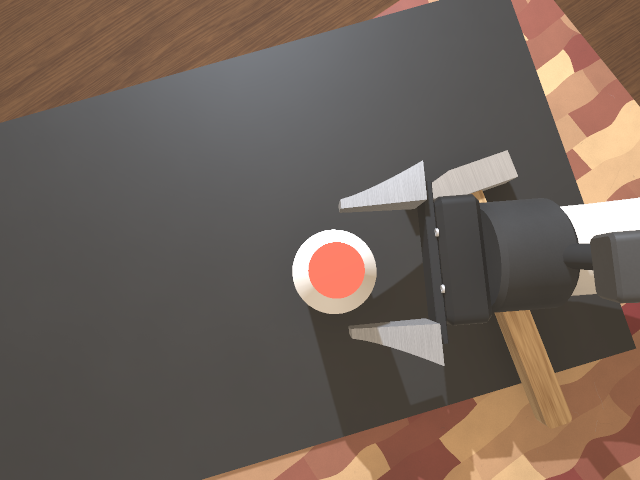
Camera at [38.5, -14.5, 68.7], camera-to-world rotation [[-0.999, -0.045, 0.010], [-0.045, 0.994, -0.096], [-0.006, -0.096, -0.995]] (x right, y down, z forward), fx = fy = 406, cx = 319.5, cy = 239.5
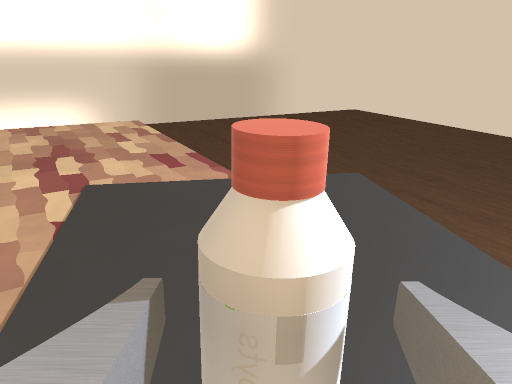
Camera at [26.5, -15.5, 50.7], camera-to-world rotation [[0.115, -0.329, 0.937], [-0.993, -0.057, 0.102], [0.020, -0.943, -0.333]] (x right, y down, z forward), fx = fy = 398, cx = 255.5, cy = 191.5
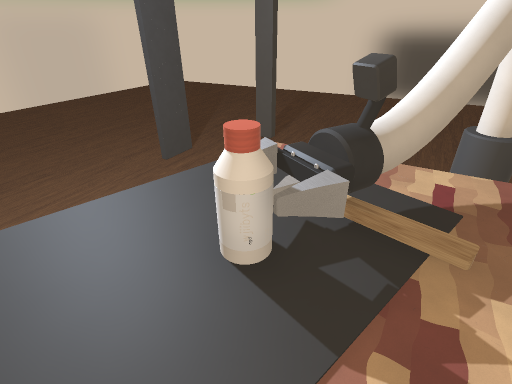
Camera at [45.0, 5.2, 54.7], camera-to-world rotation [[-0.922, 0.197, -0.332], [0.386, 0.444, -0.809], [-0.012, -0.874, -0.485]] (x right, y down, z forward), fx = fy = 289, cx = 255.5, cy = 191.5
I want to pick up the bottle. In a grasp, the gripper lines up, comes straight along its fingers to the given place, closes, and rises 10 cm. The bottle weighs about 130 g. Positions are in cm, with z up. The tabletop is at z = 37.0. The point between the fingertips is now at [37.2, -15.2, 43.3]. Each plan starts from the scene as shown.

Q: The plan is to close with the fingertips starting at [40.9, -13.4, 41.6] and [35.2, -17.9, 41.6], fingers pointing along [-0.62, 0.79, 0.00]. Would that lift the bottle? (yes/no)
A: yes

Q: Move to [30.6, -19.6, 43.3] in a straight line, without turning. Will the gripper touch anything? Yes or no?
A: No

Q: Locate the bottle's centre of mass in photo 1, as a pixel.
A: [333, 272]

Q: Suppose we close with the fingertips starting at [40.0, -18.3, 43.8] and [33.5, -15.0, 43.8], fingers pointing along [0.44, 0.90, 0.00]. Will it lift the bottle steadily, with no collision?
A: No.

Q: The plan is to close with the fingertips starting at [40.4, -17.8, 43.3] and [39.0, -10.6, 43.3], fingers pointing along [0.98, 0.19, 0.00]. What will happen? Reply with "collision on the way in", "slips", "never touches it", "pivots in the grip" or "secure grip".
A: secure grip

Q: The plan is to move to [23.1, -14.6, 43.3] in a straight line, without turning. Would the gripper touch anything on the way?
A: No.

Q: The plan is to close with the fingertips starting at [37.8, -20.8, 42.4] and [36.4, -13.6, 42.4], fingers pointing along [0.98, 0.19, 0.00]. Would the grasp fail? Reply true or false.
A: true

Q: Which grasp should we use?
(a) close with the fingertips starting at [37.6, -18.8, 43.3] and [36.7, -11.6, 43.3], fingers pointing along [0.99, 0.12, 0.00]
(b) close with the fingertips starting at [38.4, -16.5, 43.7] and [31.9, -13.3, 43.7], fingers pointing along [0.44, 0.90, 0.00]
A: (a)

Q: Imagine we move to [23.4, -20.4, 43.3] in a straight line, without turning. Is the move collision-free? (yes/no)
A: yes

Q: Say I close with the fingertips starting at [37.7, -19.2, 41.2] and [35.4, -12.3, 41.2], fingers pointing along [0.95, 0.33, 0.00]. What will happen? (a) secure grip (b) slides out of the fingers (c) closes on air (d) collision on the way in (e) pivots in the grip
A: d
